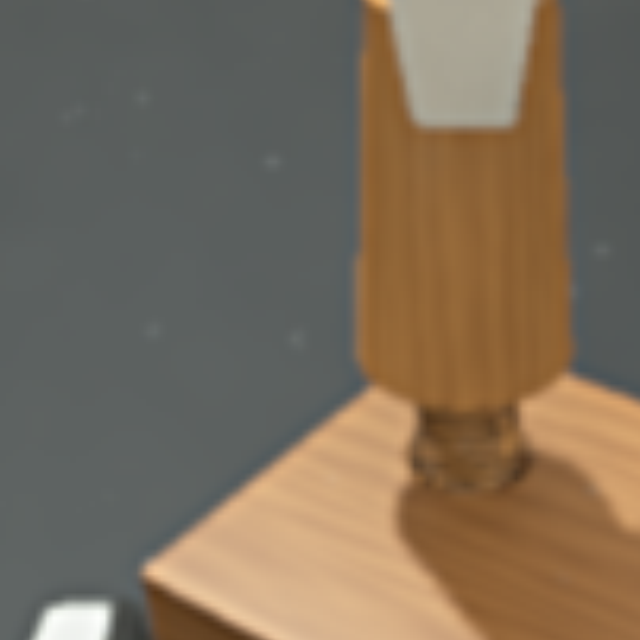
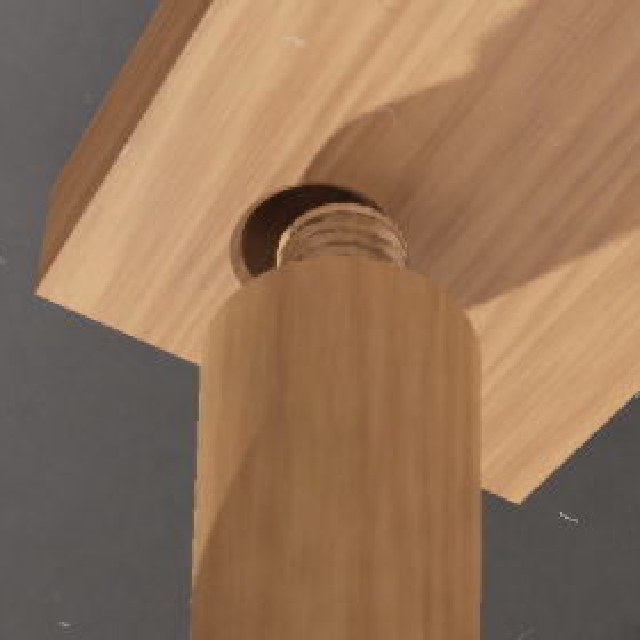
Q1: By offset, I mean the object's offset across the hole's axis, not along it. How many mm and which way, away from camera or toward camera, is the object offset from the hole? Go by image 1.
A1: 3.6 mm toward the camera.

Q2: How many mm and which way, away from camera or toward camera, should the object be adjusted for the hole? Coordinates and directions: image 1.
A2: 3.6 mm away from the camera.

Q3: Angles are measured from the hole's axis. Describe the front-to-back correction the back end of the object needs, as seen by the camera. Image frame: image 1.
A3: Leaning toward the camera
